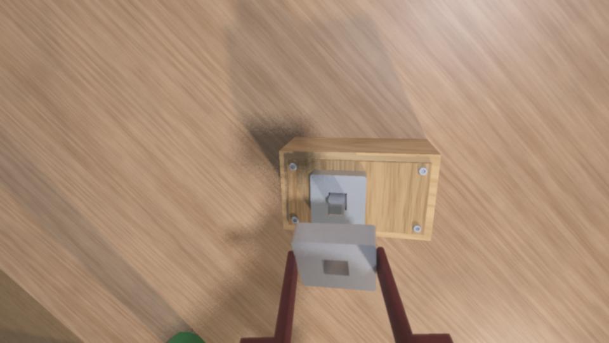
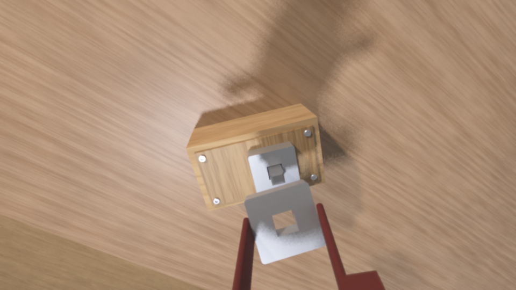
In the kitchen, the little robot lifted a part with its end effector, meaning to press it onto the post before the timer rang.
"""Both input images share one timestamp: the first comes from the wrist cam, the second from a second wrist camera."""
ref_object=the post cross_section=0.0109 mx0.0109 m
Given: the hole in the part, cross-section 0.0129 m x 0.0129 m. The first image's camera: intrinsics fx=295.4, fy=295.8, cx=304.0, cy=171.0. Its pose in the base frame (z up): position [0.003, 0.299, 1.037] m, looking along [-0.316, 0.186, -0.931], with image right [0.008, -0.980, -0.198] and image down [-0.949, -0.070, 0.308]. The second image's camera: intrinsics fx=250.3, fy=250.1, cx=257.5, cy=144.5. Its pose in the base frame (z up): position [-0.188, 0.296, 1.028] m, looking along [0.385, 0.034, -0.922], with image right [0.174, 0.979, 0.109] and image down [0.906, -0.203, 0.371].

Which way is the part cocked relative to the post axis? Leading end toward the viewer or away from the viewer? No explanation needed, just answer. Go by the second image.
Away
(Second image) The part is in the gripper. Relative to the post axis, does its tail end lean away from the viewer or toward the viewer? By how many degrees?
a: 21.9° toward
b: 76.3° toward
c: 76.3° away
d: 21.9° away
a
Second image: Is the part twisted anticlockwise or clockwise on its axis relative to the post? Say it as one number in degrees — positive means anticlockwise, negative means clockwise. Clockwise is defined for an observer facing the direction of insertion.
3.0
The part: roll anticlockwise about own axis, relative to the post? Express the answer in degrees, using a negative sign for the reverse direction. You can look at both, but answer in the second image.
3.0
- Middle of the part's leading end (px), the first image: (337, 247)
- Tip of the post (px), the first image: (335, 209)
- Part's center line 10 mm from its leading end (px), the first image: (335, 264)
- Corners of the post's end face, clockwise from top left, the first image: (330, 203), (341, 204), (341, 214), (330, 214)
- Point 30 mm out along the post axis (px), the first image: (330, 231)
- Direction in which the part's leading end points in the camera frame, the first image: [0.17, -0.64, 0.75]
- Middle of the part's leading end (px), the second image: (282, 217)
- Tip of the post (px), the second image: (278, 179)
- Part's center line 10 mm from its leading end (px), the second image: (284, 222)
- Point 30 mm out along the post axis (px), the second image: (286, 201)
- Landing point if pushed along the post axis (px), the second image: (271, 180)
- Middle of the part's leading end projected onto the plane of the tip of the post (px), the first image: (343, 210)
